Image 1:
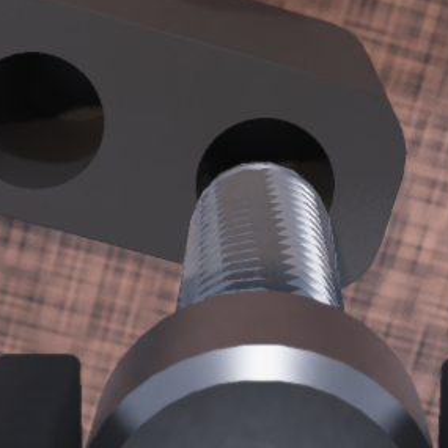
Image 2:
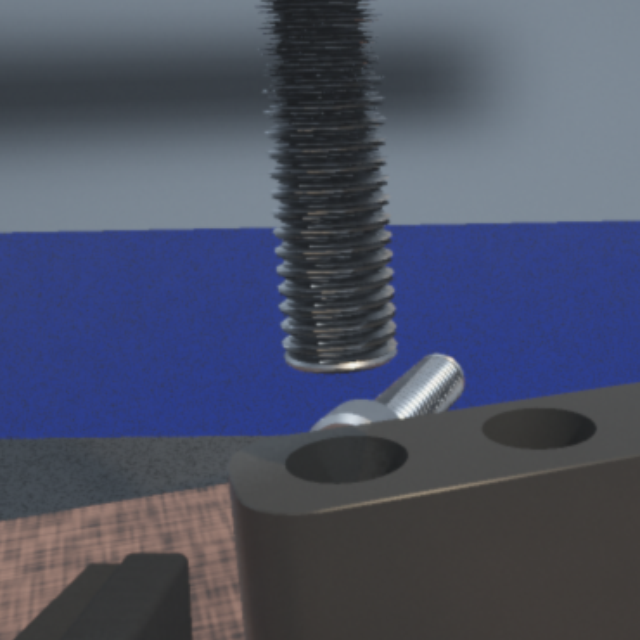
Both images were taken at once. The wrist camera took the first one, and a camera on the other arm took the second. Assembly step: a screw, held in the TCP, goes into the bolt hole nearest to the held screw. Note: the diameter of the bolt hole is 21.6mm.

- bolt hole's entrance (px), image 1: (265, 185)
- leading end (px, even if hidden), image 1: (260, 227)
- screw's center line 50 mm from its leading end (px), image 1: (260, 372)
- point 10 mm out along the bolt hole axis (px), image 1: (265, 204)
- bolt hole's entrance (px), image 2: (346, 458)
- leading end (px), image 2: (341, 357)
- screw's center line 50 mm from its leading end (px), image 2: (321, 56)
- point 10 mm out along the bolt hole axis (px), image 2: (343, 404)
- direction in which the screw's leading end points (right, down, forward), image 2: [0.02, 0.96, 0.28]
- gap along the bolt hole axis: 18.2 mm
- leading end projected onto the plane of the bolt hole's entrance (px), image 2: (347, 455)
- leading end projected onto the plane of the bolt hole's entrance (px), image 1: (260, 192)
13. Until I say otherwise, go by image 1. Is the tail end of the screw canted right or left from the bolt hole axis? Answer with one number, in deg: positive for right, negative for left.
0
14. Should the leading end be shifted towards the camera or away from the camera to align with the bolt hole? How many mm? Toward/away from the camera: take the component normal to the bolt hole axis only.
towards, 1.1 mm
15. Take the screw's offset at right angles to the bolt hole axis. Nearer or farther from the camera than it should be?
farther
